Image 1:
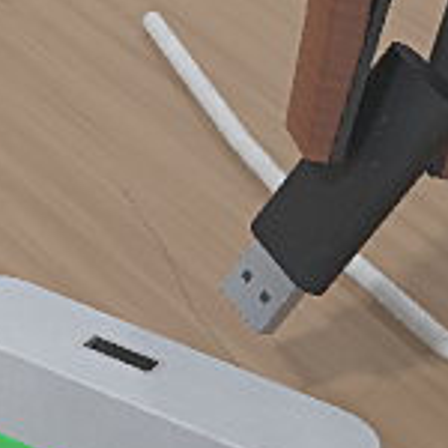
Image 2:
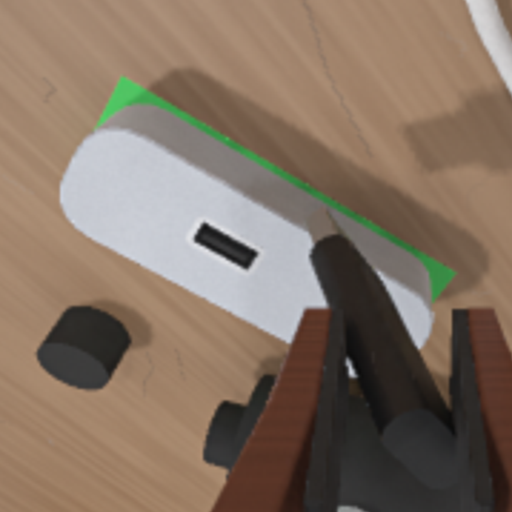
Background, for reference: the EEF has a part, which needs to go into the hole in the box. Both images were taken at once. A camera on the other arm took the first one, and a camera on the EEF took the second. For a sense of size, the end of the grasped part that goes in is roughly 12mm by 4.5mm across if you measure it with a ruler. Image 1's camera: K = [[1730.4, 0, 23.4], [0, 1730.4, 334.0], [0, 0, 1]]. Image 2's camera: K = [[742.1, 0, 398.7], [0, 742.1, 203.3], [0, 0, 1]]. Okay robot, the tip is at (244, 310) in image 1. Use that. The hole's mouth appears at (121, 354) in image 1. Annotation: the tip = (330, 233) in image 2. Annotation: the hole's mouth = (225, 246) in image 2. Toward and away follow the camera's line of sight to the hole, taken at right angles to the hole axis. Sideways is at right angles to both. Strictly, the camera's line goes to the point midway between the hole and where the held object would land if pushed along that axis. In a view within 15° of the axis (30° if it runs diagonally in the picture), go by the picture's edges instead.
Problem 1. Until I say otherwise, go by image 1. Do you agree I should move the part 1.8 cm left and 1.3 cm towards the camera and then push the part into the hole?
No. Swing the part's back end 20 degrees left, pivoting on its tip. Turn it 26 degrees counterclockwise, as seen from its back end. Then make that move, and push it straight in.

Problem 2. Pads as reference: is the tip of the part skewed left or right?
left

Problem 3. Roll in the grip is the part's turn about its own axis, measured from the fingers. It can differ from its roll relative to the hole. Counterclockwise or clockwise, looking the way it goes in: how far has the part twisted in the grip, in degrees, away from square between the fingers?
counterclockwise, 30 degrees

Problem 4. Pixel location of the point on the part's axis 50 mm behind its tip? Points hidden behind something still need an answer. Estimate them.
(425, 84)

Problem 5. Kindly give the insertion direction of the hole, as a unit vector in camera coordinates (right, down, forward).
[-0.19, 0.86, 0.47]

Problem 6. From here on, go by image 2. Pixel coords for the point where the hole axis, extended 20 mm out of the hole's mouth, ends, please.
(200, 300)

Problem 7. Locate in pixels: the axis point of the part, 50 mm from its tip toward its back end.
(425, 441)

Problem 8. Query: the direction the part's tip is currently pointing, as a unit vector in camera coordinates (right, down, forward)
[-0.32, -0.51, 0.80]

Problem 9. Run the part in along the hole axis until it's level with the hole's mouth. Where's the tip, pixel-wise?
(333, 215)

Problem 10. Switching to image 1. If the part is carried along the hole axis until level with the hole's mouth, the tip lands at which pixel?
(233, 348)

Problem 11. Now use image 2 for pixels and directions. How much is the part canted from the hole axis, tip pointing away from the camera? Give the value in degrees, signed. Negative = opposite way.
-1
